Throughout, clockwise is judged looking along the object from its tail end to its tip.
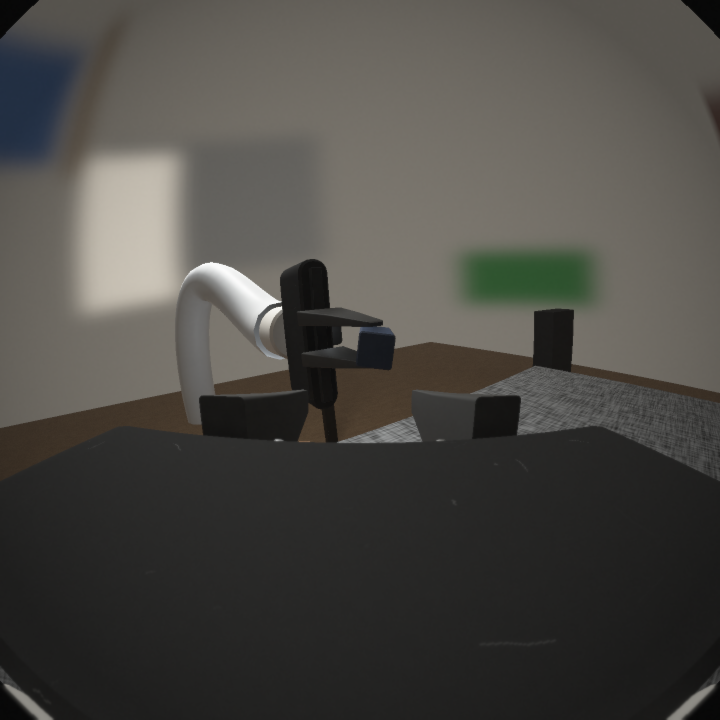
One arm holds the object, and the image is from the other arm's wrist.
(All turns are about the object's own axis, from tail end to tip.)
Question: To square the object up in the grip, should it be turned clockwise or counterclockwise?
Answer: Clockwise

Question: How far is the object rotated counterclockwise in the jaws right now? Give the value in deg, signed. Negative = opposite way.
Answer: 10.6
